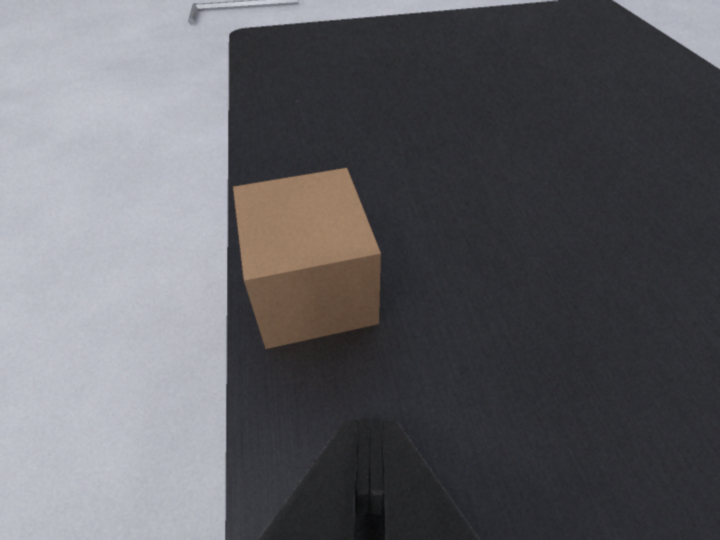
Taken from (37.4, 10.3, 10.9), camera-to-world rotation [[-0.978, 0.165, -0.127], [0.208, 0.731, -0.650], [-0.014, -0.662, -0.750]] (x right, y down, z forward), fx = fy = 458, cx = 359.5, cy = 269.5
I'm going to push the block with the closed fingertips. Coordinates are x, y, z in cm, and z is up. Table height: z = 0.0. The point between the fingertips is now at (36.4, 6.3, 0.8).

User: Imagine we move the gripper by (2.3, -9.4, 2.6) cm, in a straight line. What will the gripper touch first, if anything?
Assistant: The block

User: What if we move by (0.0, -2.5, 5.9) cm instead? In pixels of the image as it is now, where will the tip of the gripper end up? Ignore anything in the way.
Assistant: (337, 135)

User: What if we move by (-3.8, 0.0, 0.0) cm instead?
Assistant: (529, 393)

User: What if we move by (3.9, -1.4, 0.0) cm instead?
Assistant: (193, 404)
